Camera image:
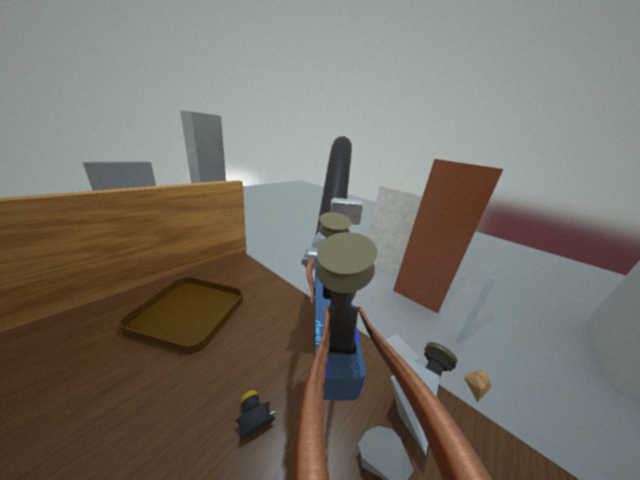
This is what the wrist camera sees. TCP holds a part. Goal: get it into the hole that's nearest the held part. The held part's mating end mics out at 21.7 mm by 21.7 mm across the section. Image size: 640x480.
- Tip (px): [340, 337]
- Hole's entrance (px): [339, 340]
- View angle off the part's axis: 41°
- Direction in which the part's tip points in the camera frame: [-0.02, 0.90, 0.44]
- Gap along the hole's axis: 4.3 mm
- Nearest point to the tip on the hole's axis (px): [340, 336]
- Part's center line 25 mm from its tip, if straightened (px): [344, 313]
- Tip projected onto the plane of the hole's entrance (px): [340, 341]
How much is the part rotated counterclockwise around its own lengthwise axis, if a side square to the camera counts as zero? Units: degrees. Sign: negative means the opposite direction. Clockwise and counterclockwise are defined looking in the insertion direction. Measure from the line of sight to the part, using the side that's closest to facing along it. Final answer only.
-6
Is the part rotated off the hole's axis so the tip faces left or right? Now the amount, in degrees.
3° right
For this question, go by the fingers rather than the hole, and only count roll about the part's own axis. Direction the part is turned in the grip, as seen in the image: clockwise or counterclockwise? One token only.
clockwise
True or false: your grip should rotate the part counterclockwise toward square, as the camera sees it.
True
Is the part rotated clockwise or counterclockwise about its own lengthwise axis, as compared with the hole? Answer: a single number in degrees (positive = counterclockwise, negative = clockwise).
-16
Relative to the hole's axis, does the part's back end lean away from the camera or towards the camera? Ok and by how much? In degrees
0°
